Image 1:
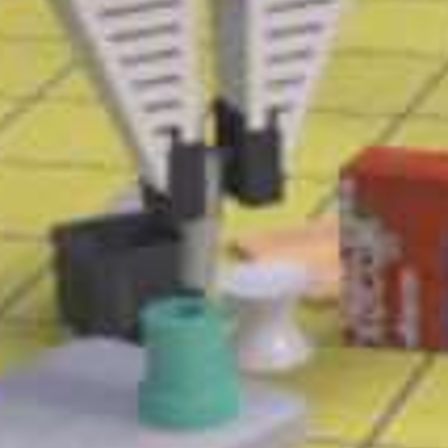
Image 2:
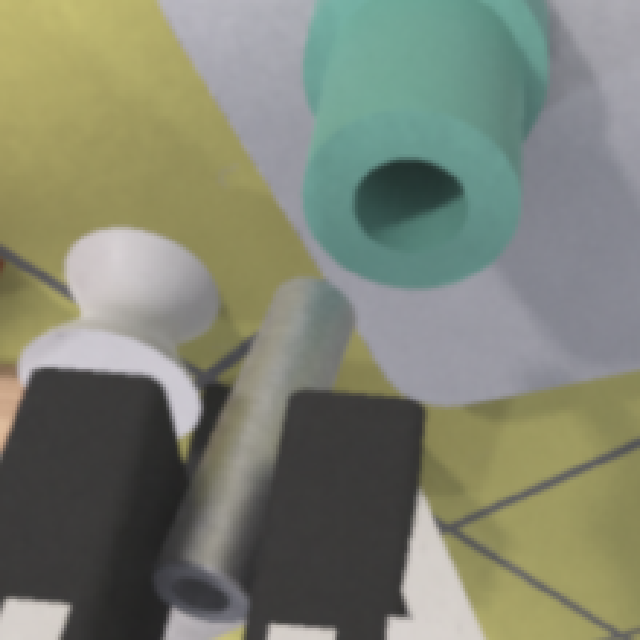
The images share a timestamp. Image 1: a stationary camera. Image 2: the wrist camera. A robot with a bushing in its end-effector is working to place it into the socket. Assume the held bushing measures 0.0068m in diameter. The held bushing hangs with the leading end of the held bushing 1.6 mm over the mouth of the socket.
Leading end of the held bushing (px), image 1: [196, 282]
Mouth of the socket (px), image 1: [183, 311]
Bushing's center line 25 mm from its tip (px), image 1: [209, 163]
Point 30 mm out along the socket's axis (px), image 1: [174, 166]
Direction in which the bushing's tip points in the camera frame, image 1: [-0.07, 0.90, 0.42]
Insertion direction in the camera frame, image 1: [0.08, 0.91, 0.40]
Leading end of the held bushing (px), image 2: [314, 312]
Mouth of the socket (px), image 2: [410, 208]
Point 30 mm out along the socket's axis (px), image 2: [370, 566]
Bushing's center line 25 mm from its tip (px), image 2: [213, 562]
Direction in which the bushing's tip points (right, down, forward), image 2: [0.23, -0.78, 0.58]
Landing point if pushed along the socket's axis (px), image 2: [317, 297]
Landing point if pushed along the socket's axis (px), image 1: [197, 289]

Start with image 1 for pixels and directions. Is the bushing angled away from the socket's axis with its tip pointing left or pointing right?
Left

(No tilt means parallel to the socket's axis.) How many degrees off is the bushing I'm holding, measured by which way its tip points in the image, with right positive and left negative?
-8.7°

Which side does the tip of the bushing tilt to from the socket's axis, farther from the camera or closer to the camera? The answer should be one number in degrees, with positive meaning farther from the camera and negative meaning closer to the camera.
0.9

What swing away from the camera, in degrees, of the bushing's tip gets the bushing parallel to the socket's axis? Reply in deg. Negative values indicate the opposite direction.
-0.9

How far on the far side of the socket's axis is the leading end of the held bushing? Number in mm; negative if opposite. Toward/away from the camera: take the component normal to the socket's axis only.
11.6

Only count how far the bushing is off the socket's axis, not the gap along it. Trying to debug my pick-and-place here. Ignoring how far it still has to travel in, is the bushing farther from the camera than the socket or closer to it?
Farther
